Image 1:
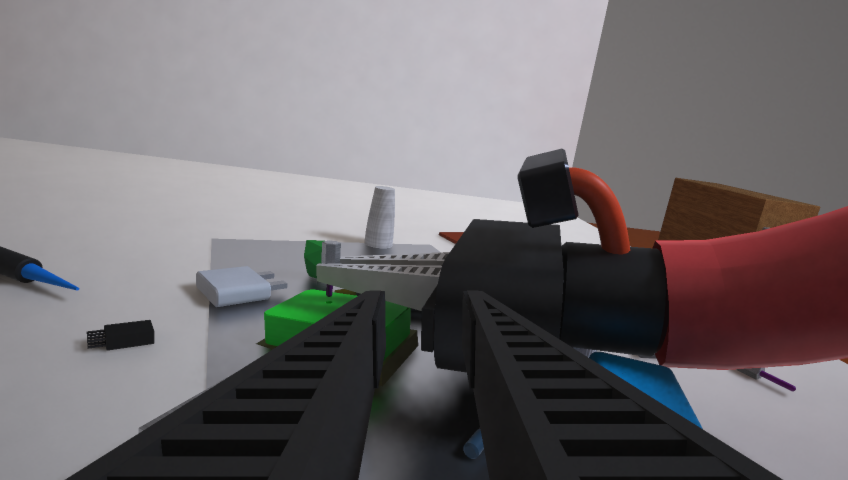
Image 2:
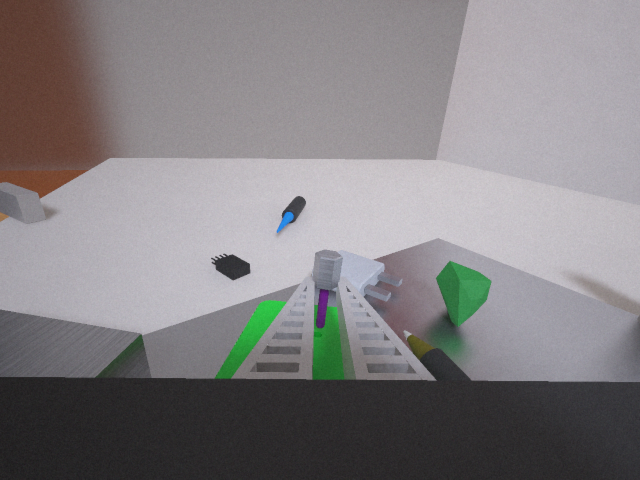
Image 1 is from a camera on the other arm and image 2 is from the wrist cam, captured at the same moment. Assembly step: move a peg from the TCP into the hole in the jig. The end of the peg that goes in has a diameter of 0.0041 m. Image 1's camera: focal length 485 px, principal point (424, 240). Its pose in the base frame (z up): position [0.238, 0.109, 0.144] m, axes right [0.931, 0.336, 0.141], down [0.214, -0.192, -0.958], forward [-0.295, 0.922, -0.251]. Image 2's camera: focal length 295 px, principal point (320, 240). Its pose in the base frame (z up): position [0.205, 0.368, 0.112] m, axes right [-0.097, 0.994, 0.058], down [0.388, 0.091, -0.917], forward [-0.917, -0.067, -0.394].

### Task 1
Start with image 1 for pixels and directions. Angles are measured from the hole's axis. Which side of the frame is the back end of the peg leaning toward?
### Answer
Right

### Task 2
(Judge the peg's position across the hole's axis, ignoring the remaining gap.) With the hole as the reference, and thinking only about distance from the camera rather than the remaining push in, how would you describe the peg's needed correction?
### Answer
Closer to the camera
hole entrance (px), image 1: (329, 302)
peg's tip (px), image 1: (329, 296)
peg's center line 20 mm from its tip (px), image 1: (330, 266)
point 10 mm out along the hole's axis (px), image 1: (328, 287)
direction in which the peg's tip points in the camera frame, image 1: [-0.08, 0.98, 0.19]
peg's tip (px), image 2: (319, 327)
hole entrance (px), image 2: (317, 334)
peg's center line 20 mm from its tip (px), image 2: (324, 287)
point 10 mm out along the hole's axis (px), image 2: (318, 314)
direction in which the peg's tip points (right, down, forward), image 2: [-0.11, 0.94, 0.32]
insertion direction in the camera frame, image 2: [-0.07, 0.96, 0.28]
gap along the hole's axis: 3 mm
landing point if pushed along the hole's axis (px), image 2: (319, 334)
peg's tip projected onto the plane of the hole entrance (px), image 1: (329, 301)
